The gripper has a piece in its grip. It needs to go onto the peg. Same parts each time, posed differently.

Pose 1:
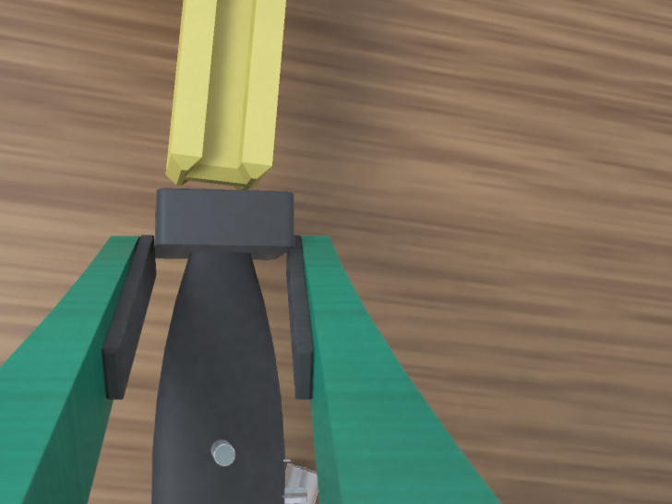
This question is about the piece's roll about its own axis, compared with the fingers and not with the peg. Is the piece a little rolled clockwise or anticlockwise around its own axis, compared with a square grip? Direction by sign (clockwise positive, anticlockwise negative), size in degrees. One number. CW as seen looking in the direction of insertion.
8
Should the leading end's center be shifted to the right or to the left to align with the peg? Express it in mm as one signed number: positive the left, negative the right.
1.2
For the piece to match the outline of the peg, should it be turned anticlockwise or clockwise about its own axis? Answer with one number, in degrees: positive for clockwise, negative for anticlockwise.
2

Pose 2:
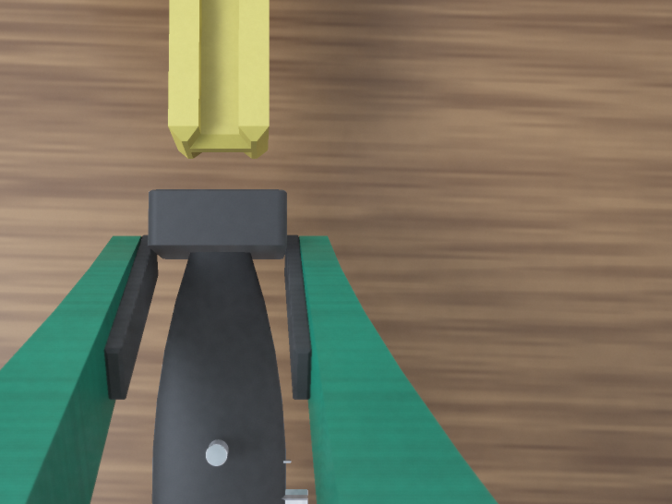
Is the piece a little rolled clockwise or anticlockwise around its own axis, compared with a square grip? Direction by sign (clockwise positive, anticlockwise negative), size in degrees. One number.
0
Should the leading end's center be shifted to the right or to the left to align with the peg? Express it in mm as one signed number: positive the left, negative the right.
0.0
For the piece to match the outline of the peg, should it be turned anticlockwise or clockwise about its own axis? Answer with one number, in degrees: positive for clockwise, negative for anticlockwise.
0

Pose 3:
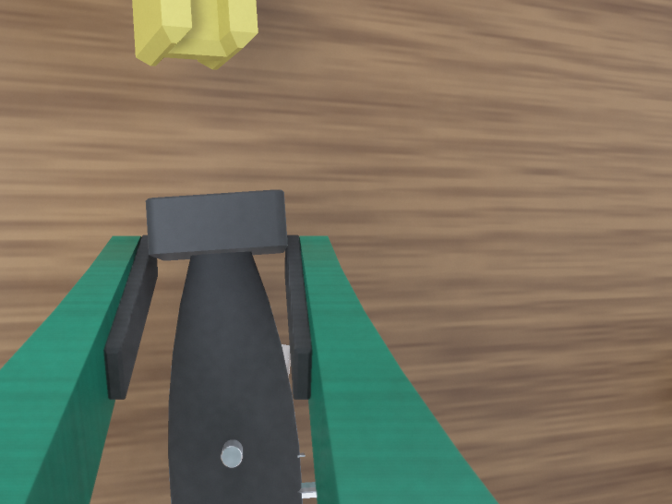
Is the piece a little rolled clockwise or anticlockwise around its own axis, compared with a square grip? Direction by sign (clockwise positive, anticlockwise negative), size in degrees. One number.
0
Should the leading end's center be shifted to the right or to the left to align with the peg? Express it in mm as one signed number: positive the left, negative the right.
2.2
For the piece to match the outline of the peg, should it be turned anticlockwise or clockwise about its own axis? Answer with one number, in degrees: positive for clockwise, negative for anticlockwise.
23

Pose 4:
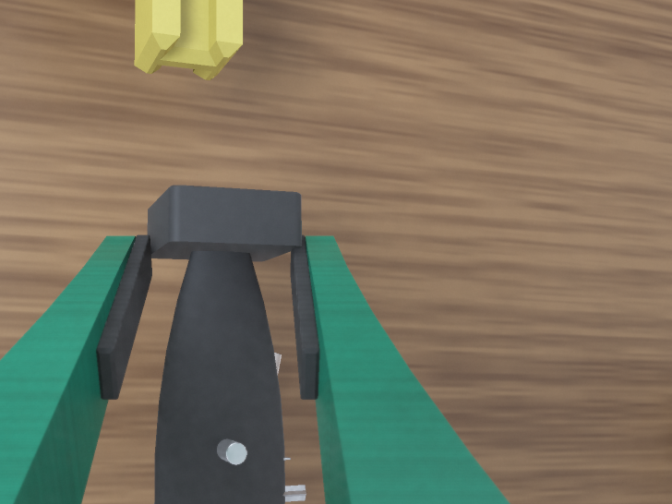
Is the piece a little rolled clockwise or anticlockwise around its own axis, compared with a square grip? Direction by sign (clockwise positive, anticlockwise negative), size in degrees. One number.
18
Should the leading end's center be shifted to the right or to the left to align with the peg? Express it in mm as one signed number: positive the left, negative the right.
6.1
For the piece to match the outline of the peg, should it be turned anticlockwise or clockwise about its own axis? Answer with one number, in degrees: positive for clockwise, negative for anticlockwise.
2

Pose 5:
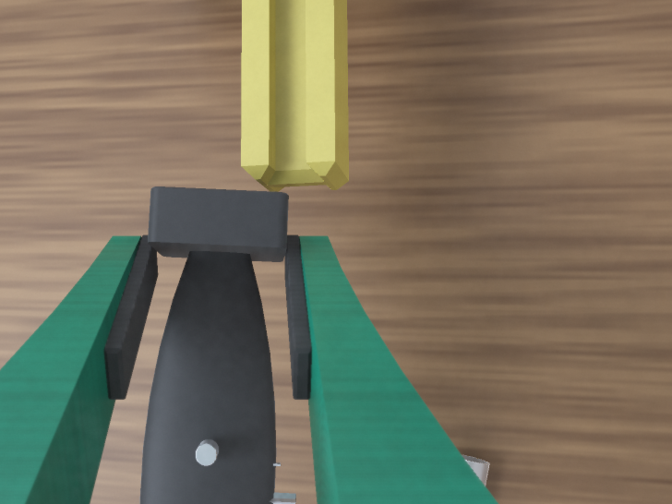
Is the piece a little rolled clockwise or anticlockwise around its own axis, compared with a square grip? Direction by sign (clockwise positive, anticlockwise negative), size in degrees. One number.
0
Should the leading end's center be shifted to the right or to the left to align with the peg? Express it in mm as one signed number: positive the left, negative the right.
-13.1
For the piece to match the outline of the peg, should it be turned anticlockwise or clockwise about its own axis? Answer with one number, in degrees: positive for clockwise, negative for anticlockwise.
-15

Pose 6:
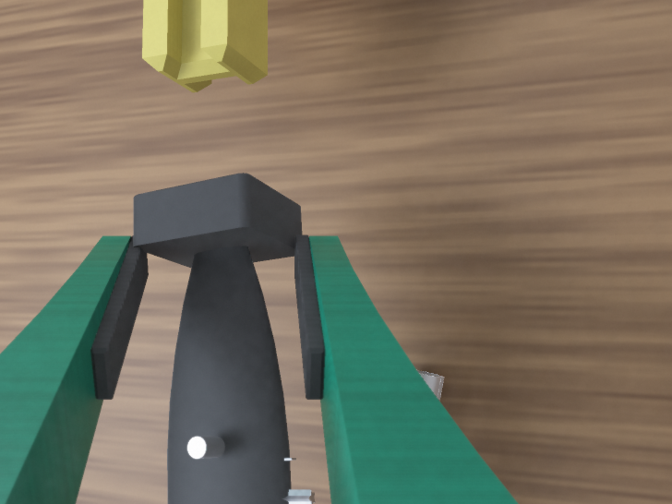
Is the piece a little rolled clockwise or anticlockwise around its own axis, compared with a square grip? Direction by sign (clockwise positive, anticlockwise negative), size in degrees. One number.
-27
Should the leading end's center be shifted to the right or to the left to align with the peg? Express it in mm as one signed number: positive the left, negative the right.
2.6
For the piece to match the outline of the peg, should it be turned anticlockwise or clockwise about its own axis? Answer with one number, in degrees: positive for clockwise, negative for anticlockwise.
2

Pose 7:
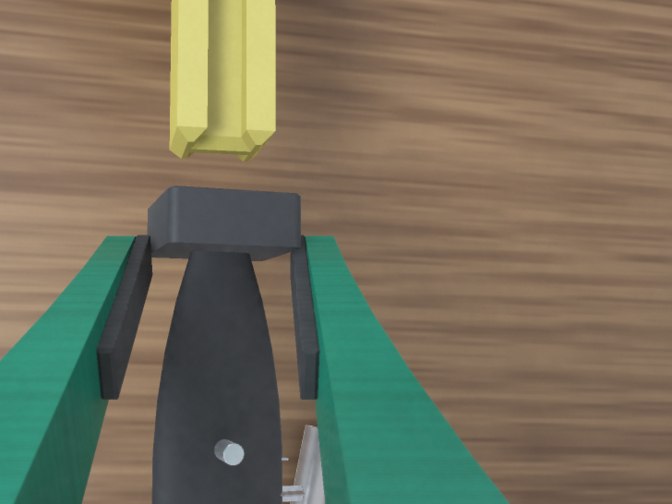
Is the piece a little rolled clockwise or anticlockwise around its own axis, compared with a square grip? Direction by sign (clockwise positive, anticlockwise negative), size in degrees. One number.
17
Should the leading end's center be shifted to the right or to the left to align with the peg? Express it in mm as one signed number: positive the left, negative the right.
0.2
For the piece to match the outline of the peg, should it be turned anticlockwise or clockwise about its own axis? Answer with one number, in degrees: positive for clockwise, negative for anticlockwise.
-7

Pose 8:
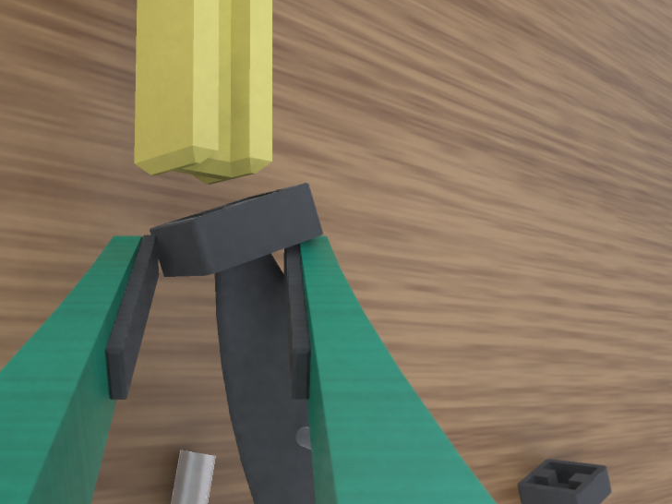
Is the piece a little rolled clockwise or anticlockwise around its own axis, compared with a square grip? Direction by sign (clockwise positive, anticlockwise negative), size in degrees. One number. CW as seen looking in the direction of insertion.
27
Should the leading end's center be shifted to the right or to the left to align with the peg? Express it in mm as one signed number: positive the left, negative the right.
3.9
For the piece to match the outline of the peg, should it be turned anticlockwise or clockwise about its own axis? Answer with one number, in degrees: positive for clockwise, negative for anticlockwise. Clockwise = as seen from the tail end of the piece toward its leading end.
16
